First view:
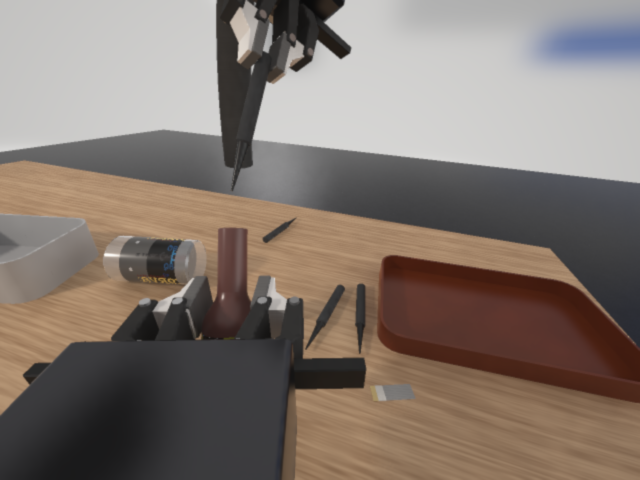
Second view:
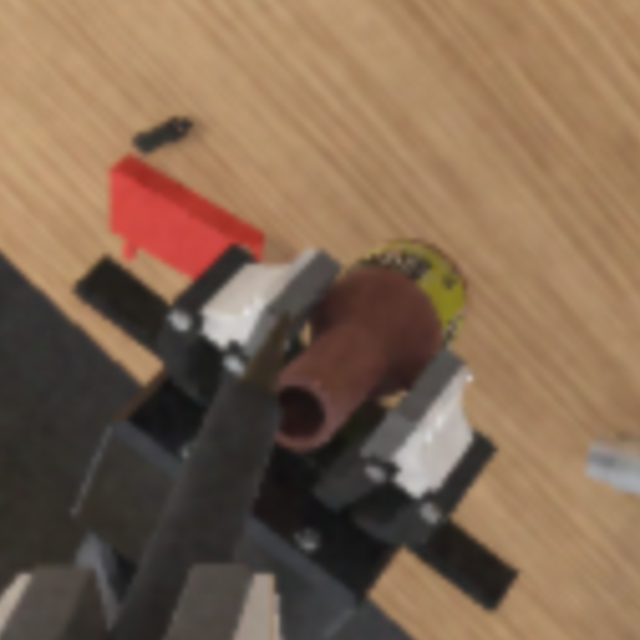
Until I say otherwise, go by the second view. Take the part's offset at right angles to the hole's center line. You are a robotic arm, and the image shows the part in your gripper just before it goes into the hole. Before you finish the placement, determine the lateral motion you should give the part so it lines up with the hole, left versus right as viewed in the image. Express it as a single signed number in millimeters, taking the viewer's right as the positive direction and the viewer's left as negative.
-9.8 mm

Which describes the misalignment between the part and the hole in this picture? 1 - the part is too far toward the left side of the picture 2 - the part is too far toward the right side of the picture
2

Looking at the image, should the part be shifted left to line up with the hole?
Yes

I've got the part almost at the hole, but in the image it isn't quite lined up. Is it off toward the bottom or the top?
top

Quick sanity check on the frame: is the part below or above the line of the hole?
Above

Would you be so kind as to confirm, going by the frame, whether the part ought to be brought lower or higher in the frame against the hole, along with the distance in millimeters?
Lower, 28.4 mm

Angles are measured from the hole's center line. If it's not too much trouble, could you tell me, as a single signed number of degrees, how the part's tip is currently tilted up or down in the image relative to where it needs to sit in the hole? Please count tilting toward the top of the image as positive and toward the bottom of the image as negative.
+8°

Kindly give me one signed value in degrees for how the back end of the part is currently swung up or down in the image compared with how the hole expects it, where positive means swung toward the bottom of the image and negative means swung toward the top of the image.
+8°

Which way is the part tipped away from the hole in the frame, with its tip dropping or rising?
rising

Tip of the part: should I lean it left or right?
Right.

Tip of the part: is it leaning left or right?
Left.

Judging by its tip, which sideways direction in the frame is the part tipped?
Left
